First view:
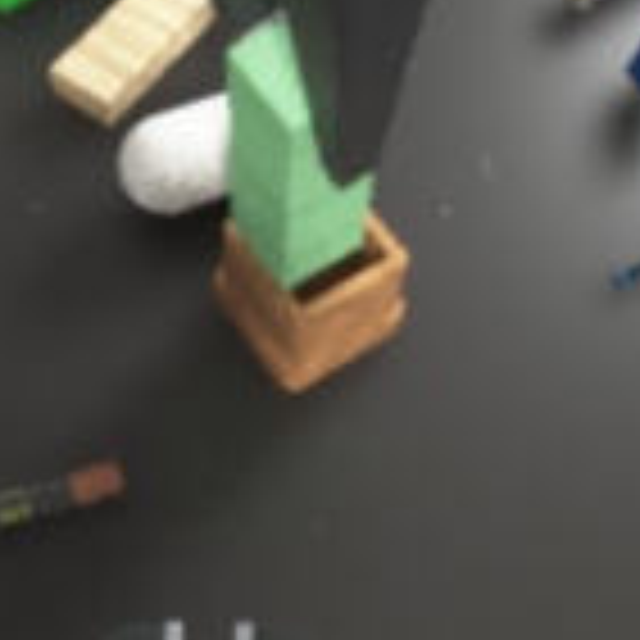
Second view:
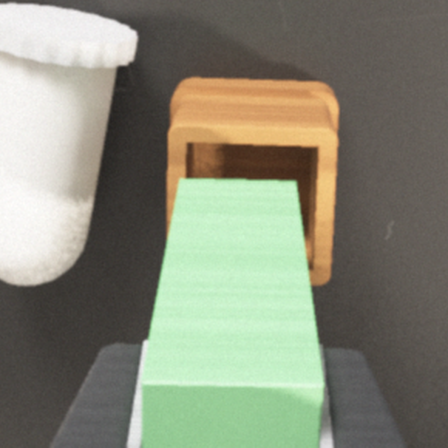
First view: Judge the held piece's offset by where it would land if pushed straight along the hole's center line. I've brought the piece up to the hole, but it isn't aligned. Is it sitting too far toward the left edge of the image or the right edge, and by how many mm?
The left edge, 5.0 mm

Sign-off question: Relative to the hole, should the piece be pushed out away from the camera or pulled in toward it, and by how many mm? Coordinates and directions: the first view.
Out away from the camera, 0.6 mm

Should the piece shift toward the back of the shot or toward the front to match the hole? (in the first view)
Toward the back

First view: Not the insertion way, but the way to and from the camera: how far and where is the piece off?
0.6 mm too close to the camera

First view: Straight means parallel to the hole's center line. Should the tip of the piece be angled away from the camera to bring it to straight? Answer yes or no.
no
